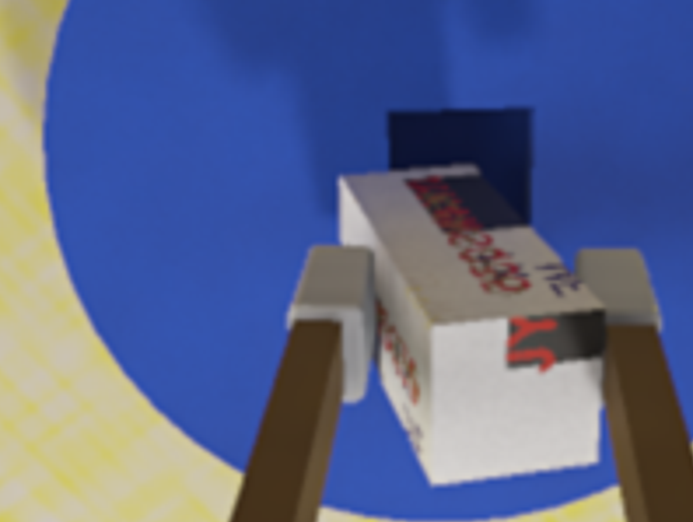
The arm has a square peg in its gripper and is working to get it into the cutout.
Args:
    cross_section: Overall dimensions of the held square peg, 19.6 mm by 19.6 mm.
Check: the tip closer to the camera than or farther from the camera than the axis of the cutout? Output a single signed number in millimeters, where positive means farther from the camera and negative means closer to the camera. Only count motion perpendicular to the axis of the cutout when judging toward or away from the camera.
2.2
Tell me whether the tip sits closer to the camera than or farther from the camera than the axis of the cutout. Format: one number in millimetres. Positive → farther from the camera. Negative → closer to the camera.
2.2
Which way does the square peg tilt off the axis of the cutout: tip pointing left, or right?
left
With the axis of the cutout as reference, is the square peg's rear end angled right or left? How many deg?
right, 9°
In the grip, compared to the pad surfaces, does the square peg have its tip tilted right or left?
left
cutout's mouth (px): (460, 179)
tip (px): (407, 234)
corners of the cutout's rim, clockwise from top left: (387, 111), (534, 106), (530, 244), (389, 249)
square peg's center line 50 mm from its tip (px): (511, 387)
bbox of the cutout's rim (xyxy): [387, 106, 534, 249]
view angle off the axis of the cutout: 20°
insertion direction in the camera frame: [-0.07, -0.40, 0.91]
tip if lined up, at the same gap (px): (468, 203)
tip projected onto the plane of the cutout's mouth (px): (402, 209)
